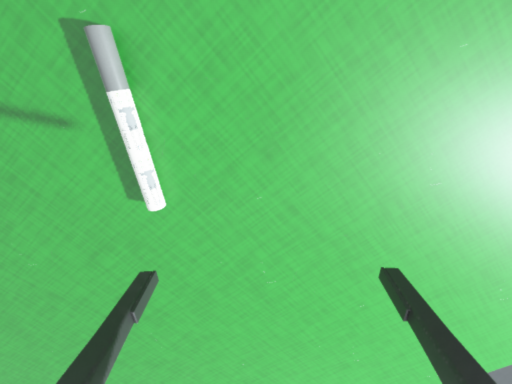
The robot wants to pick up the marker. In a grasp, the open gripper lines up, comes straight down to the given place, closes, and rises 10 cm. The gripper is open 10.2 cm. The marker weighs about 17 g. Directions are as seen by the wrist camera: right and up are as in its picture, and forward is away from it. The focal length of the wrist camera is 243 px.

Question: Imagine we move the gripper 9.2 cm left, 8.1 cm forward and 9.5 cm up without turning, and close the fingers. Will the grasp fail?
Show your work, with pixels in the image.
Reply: Open fingertips: (83, 122) and (209, 117)
Their height above the table: 0.7 cm
Way in: clear.
The fingers overlap it by 0.9 cm from their tips.
Width at the pads: 1.5 cm
Once gripped, the pads press on it head-on.
Weight: about 17 g
Center of mass: (131, 130), 0.8 cm horizontally from the middle of where it's gripped
The pads can hold that.
Answer: No

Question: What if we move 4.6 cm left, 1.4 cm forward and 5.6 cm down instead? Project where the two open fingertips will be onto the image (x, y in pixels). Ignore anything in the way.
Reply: (82, 371) and (275, 371)

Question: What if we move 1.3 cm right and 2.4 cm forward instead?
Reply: (197, 260) and (380, 257)

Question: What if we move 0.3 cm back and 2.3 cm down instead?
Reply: (155, 328) and (382, 326)

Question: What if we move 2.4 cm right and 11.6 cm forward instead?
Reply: (232, 233) and (342, 231)

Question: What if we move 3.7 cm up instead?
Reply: (157, 195) and (379, 189)

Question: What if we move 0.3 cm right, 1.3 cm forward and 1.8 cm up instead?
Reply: (174, 232) and (371, 228)

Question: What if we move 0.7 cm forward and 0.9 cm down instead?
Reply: (163, 288) and (371, 286)

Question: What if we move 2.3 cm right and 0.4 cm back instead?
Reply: (205, 277) and (435, 274)
